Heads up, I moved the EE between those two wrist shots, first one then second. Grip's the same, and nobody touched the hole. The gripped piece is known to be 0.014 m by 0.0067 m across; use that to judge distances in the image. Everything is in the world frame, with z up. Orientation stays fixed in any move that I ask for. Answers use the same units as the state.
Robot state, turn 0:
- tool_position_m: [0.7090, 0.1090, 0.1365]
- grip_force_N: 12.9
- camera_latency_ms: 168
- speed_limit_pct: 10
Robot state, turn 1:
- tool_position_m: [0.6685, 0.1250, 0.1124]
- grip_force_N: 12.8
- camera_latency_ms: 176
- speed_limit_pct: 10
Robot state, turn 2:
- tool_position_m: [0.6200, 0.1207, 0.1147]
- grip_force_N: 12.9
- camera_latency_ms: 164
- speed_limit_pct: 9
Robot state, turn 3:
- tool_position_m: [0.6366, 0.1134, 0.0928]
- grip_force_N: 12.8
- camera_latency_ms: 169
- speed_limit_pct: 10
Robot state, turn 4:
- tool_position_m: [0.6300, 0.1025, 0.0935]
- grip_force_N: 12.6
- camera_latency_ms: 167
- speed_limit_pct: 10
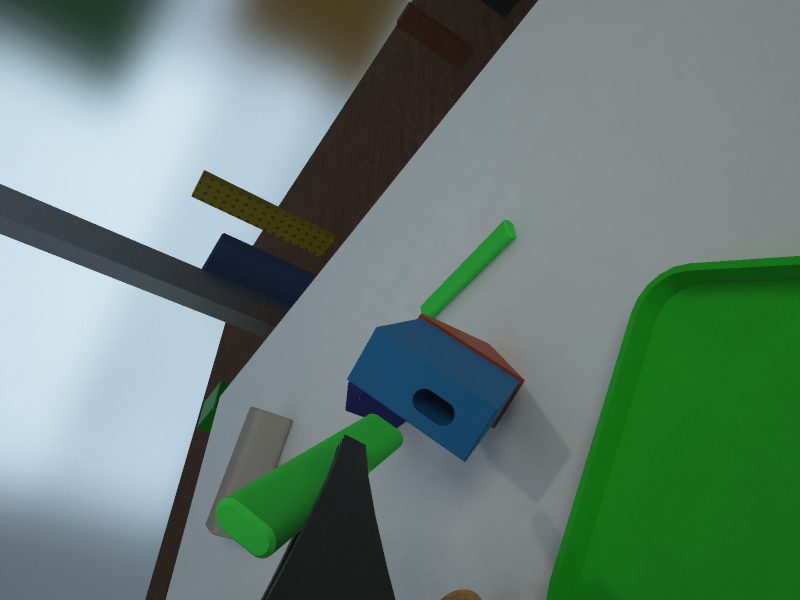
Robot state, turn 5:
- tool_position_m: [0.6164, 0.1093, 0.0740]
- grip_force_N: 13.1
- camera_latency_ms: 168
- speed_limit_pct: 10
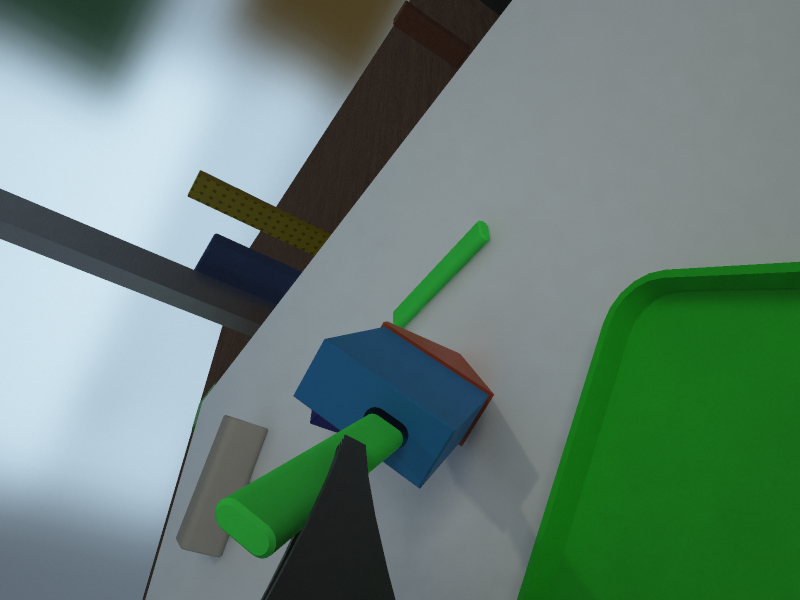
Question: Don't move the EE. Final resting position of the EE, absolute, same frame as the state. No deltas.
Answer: [0.6164, 0.1093, 0.0740]
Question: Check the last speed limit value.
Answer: 10%
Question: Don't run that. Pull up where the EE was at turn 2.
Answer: [0.6200, 0.1207, 0.1147]
